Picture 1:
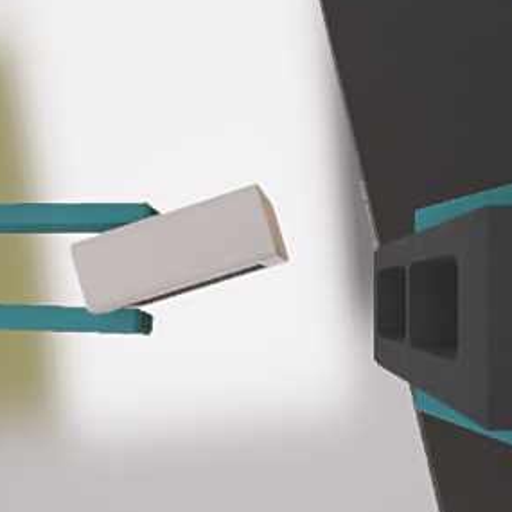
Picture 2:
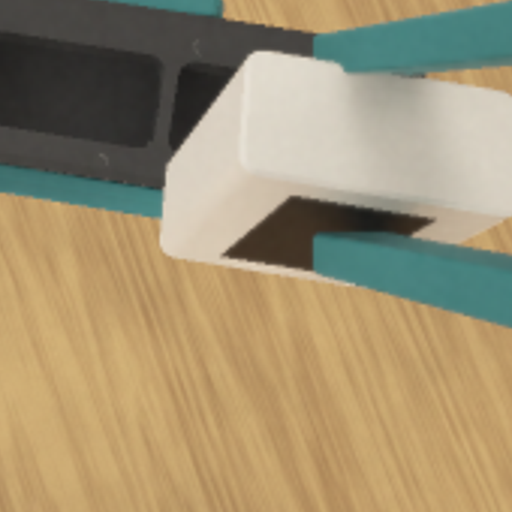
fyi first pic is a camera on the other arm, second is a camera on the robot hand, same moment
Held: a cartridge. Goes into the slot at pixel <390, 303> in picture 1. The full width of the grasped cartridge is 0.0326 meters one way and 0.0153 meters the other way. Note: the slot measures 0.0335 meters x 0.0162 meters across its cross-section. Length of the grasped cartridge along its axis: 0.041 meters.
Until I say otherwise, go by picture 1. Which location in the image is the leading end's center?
(275, 225)
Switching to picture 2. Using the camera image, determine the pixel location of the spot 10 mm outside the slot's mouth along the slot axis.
(282, 117)
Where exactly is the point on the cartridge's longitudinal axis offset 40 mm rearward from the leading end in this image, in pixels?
(381, 133)
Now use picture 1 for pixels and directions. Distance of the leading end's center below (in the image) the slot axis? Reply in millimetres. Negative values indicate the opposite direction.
-17.1
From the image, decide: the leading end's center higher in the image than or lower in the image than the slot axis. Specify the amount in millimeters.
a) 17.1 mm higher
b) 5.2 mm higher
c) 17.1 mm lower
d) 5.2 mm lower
a
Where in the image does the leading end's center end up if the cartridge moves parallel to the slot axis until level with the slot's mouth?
(391, 225)
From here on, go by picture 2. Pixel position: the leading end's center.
(271, 223)
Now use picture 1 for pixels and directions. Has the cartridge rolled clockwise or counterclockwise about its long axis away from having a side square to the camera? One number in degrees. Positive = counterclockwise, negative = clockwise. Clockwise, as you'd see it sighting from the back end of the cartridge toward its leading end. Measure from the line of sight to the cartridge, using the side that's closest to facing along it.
7
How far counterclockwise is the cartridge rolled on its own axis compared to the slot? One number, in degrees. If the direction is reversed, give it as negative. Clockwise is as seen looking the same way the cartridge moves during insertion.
1
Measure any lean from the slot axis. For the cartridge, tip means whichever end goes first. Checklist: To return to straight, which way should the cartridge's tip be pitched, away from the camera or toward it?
The tip should be pitched 6° away from the camera.
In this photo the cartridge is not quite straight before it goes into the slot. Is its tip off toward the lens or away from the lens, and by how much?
Toward the lens, 6°
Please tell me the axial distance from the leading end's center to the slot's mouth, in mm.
25.5 mm
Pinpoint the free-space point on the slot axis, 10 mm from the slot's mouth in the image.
(345, 303)
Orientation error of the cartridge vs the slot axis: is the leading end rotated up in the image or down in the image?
Up
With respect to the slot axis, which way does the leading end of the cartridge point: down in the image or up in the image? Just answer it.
Up
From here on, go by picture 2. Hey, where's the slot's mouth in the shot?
(272, 121)
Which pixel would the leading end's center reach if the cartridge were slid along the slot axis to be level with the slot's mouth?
(246, 220)
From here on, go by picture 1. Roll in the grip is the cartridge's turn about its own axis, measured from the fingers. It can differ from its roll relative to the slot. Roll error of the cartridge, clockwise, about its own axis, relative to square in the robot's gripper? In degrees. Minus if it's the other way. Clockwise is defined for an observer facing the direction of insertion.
10
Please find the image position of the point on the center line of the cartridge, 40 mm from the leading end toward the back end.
(107, 279)
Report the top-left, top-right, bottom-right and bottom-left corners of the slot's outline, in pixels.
(377, 269), (406, 263), (406, 345), (377, 335)
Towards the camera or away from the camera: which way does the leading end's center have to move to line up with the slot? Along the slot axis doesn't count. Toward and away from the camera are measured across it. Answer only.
Away
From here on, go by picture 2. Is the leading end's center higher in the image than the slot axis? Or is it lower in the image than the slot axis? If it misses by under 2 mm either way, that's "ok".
Lower
